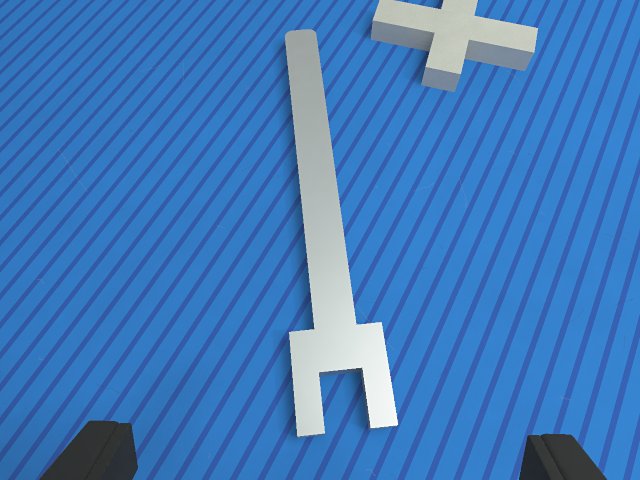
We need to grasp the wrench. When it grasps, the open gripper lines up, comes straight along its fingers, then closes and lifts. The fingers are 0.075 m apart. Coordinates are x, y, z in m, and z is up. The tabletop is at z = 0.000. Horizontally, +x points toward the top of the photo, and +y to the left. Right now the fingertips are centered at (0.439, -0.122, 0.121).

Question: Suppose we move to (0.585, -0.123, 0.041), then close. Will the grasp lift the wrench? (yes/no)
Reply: no

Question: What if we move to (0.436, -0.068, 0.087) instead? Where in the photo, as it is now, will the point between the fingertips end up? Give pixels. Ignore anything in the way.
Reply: (115, 463)

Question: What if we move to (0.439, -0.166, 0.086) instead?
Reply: (496, 453)

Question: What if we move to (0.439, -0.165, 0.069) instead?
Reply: (474, 455)

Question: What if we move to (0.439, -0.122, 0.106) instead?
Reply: (327, 452)

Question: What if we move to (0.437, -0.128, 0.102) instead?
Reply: (353, 463)

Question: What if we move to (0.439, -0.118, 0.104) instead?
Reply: (310, 452)

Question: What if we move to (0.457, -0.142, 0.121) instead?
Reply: (422, 356)
